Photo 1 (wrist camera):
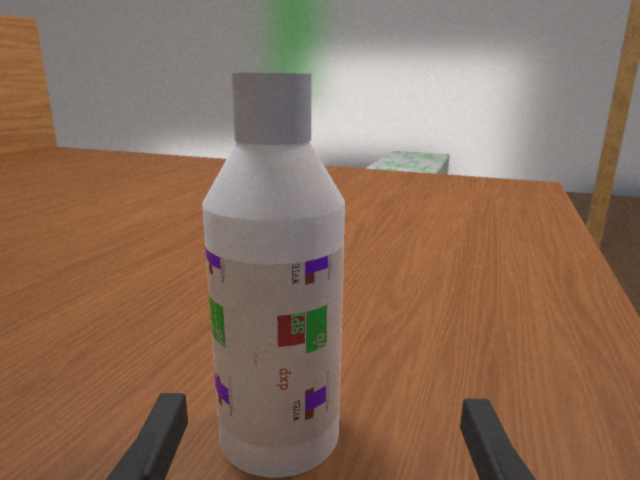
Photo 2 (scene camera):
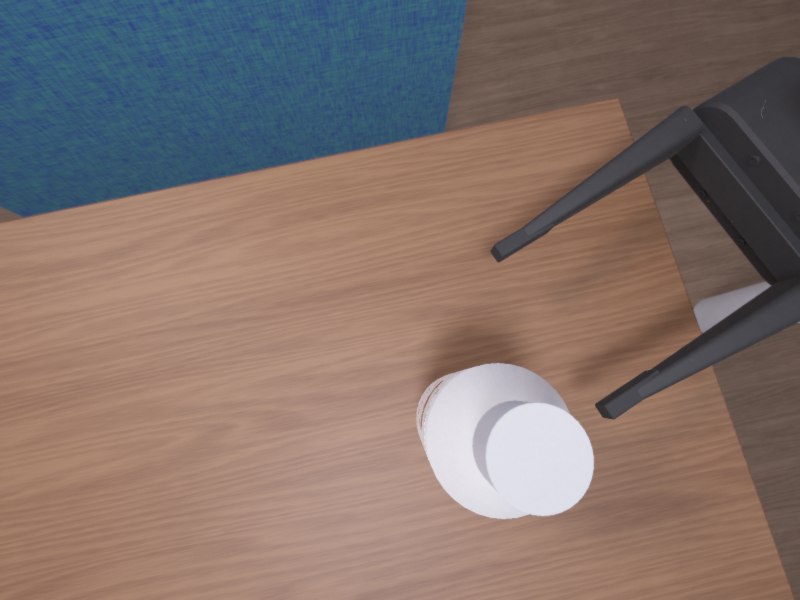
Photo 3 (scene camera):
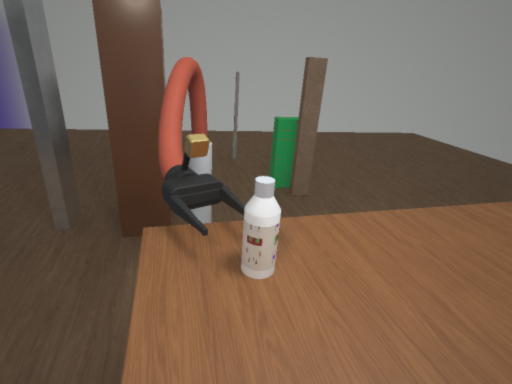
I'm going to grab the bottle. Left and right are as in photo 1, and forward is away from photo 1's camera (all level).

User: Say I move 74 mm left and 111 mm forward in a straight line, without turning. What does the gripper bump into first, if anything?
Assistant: The bottle
